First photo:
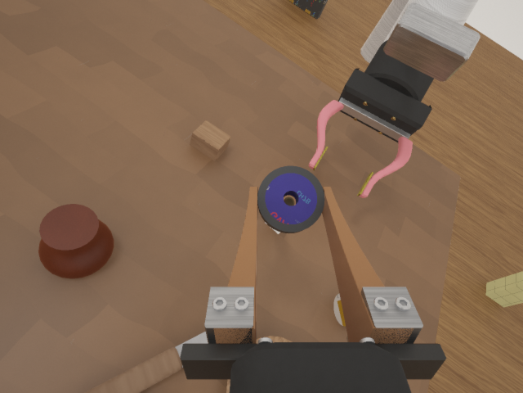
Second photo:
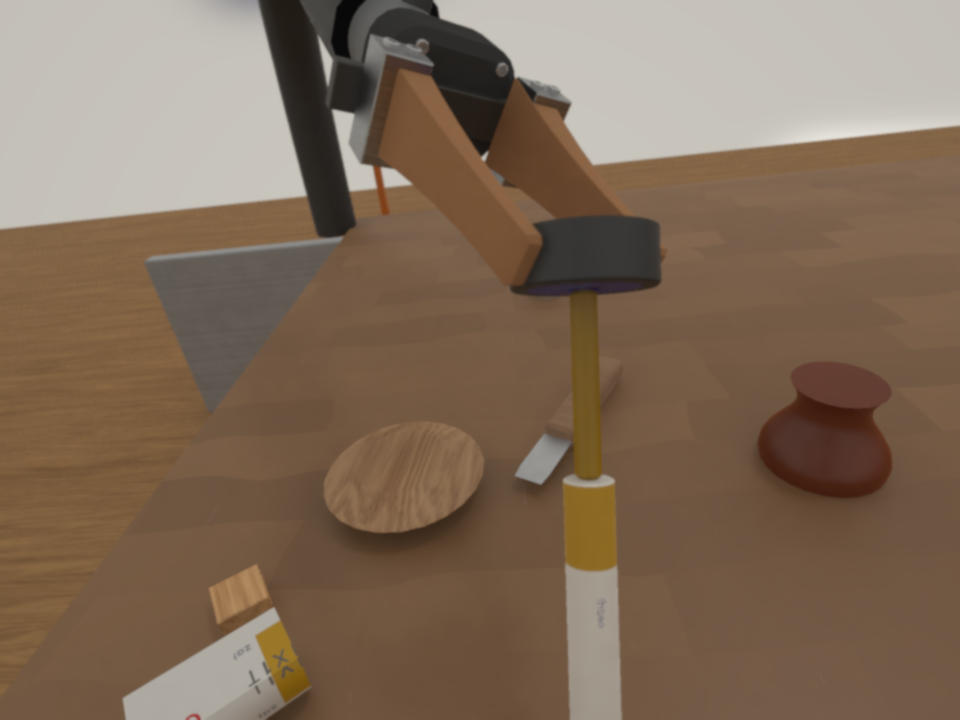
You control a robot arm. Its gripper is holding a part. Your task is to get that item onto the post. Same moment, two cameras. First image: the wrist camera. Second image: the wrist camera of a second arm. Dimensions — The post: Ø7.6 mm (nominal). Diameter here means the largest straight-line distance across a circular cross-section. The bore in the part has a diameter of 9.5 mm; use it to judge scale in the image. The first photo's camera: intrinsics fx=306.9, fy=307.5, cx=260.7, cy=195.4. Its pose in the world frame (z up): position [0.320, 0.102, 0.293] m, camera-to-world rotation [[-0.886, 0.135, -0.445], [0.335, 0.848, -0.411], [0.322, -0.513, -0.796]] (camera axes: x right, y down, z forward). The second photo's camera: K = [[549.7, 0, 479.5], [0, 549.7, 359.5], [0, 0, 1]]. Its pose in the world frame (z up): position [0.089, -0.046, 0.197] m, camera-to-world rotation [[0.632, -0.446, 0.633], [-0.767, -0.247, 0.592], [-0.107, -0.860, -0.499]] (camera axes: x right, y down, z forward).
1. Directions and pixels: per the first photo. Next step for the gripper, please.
It's lined up and straight, so guide it straight on.
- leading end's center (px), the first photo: (288, 202)
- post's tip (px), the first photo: (289, 202)
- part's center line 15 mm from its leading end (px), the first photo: (291, 198)
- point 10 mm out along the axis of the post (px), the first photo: (290, 200)
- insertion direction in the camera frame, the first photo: [0.00, 0.17, 0.99]
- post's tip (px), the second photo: (583, 290)
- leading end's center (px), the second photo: (583, 289)
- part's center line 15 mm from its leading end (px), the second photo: (582, 235)
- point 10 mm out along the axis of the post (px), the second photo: (582, 254)
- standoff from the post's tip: 0.3 mm
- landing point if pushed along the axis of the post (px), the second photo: (583, 290)
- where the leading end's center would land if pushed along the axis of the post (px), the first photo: (288, 202)

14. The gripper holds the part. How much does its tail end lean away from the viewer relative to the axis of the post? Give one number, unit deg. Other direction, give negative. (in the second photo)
0
